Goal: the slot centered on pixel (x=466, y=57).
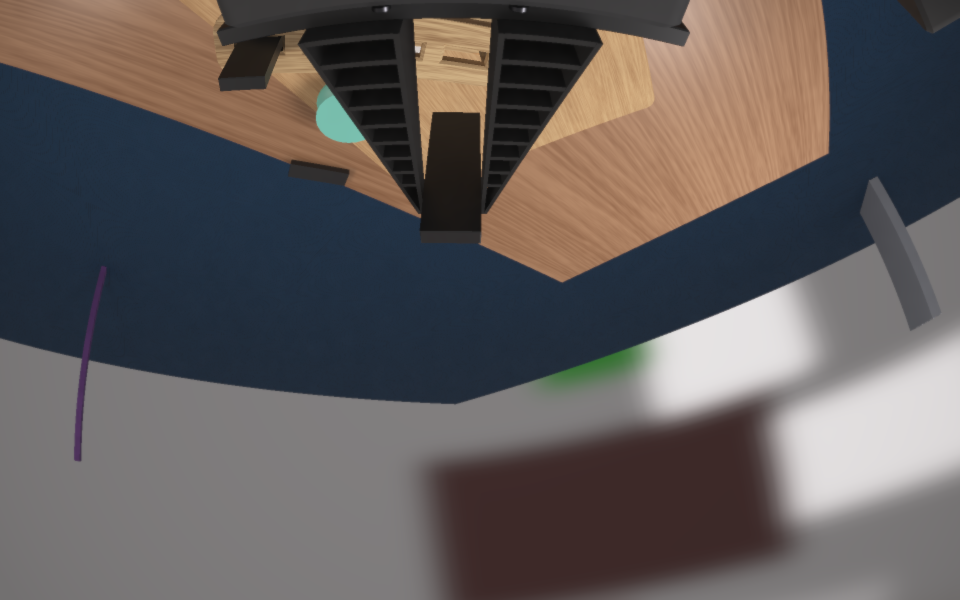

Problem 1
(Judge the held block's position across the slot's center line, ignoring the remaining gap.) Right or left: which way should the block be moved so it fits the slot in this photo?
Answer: right

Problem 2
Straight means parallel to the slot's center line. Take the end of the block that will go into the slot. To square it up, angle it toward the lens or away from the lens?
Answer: Toward the lens

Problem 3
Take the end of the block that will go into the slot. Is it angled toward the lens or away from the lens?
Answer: Away from the lens

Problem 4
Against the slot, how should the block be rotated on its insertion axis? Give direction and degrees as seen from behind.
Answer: Clockwise 14°

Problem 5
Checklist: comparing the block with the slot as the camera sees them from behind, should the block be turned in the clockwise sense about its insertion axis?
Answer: Yes

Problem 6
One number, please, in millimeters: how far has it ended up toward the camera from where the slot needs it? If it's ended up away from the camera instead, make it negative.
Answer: -9.0 mm

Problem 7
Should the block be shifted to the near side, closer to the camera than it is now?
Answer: Yes

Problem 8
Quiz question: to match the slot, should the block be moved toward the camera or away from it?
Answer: Toward it

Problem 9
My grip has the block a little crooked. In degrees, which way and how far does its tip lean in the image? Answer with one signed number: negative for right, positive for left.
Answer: -7°

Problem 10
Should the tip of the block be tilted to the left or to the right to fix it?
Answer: The tip should be tilted to the left.

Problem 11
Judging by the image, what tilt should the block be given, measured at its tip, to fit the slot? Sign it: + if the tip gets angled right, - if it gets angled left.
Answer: -7°
